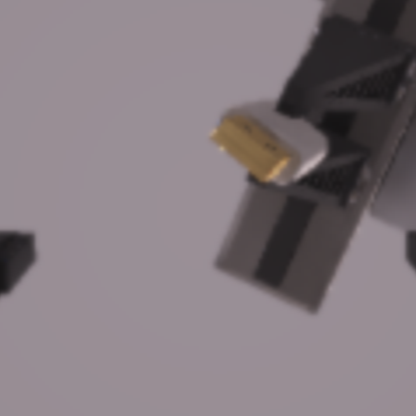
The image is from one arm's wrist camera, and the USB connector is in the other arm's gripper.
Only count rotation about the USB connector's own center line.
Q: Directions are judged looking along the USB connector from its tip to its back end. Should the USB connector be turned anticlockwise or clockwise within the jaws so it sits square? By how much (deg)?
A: Anticlockwise, 15°

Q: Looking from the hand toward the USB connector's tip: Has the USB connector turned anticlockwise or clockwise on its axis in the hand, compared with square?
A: Anticlockwise

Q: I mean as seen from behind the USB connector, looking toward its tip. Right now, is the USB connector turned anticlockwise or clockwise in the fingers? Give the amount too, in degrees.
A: Anticlockwise, 15°

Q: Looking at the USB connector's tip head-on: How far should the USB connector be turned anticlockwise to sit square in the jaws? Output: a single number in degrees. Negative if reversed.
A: 15
